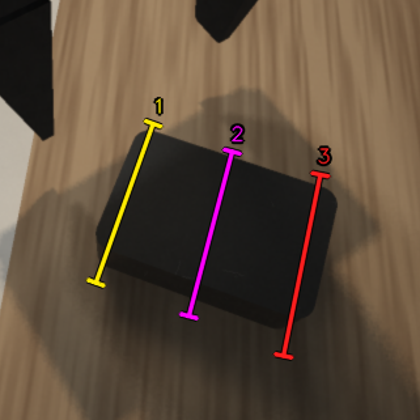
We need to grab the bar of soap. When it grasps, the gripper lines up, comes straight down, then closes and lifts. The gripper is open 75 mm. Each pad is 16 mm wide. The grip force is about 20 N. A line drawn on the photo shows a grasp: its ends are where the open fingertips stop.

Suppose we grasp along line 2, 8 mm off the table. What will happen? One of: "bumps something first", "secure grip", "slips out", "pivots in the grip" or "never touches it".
secure grip
